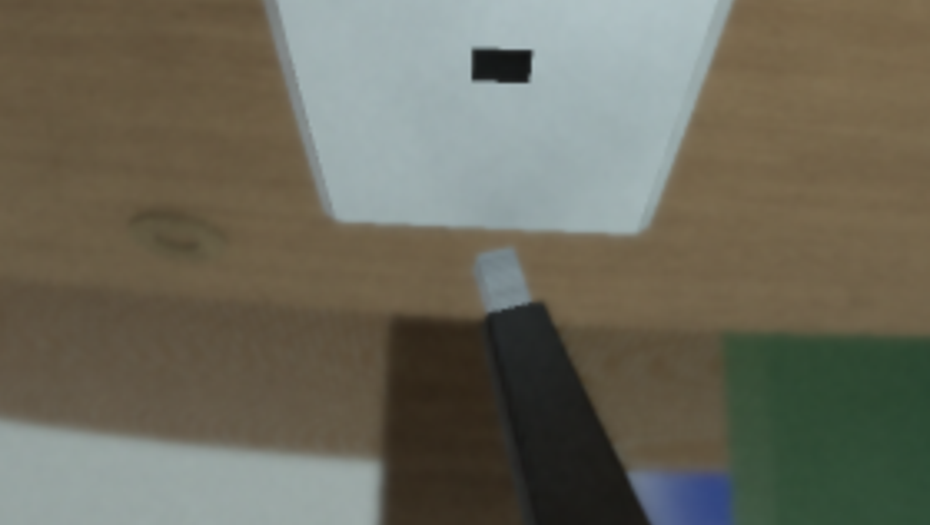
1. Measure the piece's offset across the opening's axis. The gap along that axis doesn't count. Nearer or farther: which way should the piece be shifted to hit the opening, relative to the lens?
Nearer
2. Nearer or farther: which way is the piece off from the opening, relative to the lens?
Farther
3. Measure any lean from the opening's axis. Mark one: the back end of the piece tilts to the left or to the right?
right
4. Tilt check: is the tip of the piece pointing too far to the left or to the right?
left
